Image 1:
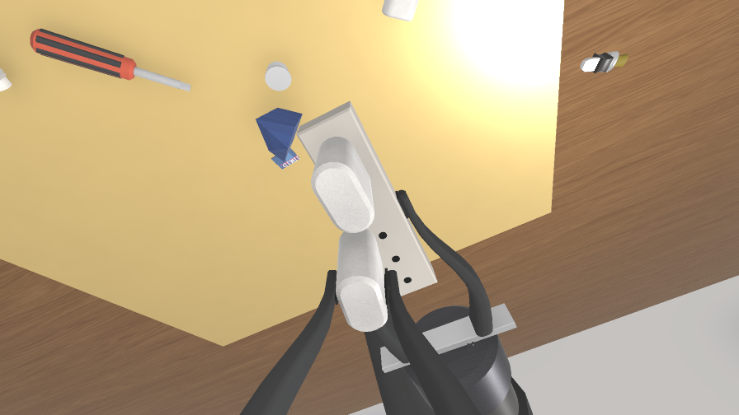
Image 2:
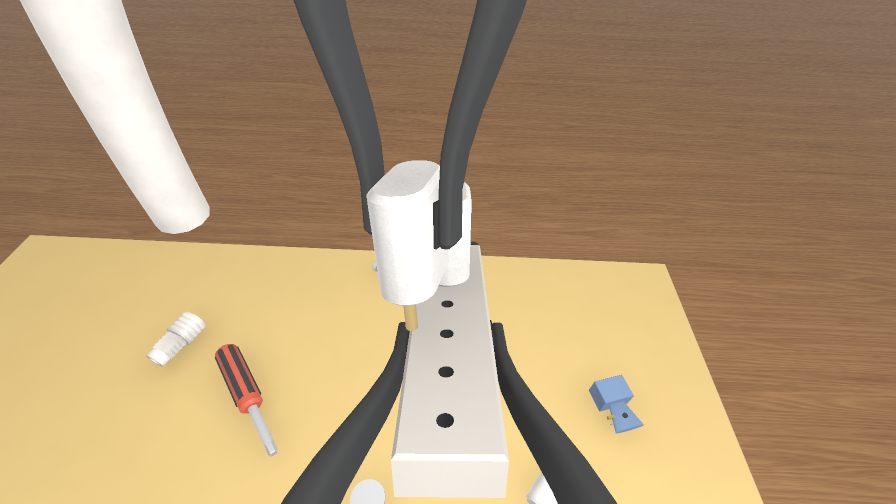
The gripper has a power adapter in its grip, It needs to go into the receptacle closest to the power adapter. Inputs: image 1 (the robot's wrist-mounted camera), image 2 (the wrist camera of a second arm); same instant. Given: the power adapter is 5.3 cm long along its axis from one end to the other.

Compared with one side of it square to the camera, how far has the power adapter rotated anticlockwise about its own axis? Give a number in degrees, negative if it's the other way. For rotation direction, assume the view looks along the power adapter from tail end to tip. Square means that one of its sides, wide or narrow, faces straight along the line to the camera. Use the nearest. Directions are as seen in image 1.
12
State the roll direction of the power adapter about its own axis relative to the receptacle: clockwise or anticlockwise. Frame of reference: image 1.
clockwise
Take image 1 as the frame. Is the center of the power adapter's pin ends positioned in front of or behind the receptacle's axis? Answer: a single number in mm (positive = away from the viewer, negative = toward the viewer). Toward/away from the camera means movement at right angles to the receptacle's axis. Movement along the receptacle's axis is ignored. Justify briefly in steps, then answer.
Image 1: tip at (360, 235), receptacle at (376, 223)
Image 2: tip at (419, 311), receptacle at (447, 318)
Let g be the gap along the axis, d the offset away from image 1's camera, and s the offset to the right in image 1
s ≈ -9.2 mm
In image 1 it looks 5.6 mm out along the axis: 0.52 g + 0.85 d + 0.04 s = 5.6
In image 2 it looks 2.5 mm out along the axis: 0.81 g - 0.55 d - 0.22 s = 2.5
Solving: g = 3.8 mm, d = 4.7 mm
So: 4.7
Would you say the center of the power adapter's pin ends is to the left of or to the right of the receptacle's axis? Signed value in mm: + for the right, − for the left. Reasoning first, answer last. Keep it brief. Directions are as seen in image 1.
Tip at (360, 235), receptacle at (376, 223)
Gap along the axis ≈ 3.7 mm
Pushed straight in, it lands at (360, 231)
Its miss has a component of 15.9 px to the left
Scale that way ≈ 1.73 px/mm
Offset = 15.9 / 1.73 = 9.2 mm
So: -9.2
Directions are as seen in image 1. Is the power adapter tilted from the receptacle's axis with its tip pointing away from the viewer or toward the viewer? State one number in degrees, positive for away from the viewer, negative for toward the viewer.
-4
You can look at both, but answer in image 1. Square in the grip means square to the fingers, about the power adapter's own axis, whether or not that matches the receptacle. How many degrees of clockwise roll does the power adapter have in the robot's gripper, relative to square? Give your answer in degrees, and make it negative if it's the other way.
-14
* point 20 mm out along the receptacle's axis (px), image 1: (378, 243)
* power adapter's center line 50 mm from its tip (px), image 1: (362, 302)
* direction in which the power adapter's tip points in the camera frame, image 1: [-0.04, -0.54, 0.84]
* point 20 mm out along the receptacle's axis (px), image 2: (447, 272)
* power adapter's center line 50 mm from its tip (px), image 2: (408, 186)
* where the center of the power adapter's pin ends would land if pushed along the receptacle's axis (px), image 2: (420, 319)
